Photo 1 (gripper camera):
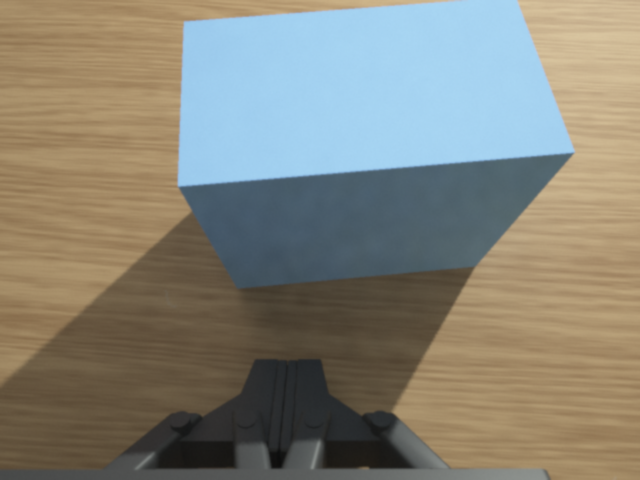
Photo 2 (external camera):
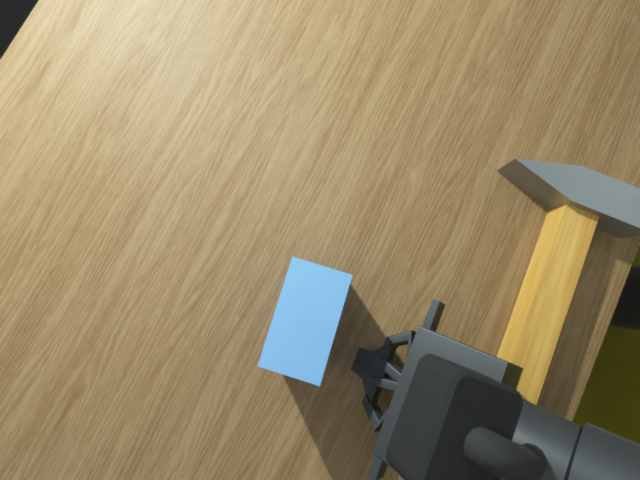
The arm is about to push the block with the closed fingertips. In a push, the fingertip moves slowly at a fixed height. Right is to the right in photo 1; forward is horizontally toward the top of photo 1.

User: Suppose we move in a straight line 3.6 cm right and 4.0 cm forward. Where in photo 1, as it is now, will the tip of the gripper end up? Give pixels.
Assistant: (408, 239)

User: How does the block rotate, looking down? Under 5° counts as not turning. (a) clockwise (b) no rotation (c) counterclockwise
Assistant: c
